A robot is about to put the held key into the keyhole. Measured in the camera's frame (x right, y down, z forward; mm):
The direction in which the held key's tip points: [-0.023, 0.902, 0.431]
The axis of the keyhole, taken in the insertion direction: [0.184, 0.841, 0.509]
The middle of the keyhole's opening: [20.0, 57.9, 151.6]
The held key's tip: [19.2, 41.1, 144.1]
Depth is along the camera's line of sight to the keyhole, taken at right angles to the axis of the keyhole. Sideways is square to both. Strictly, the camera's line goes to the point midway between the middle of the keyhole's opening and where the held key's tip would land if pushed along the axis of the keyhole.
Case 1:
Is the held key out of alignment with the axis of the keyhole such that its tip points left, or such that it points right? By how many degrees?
Left, 12°
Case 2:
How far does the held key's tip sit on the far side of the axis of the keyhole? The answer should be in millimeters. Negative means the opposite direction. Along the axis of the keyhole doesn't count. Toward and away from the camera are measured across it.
+2.2
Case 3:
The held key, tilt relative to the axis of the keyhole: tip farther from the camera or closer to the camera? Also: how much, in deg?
Closer, 5°
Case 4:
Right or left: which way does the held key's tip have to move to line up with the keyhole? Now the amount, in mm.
Left, 2.6 mm
